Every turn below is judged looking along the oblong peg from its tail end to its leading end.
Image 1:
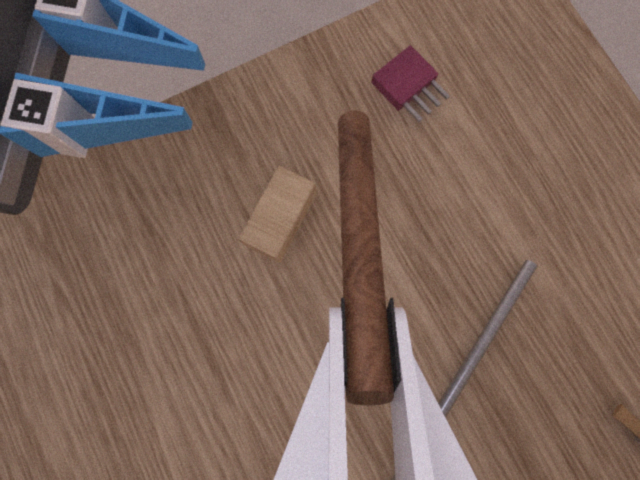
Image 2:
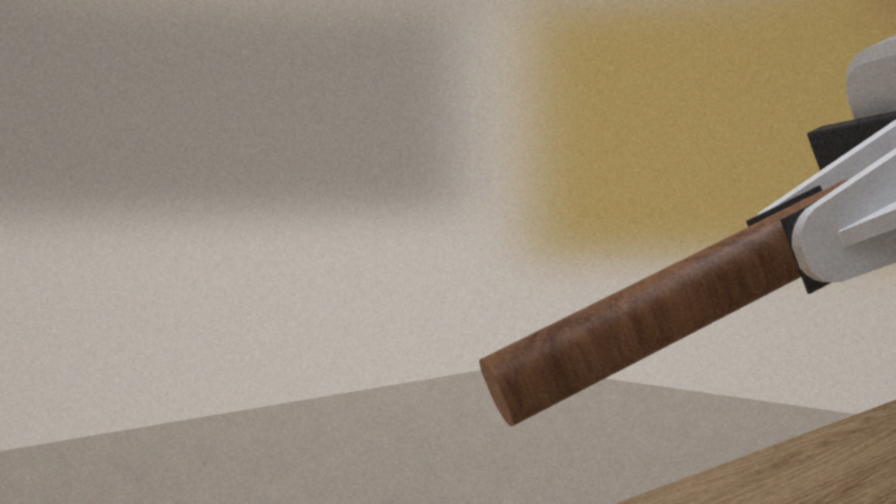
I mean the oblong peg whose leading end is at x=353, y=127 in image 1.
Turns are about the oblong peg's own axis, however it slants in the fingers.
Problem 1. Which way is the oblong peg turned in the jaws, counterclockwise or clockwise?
counterclockwise
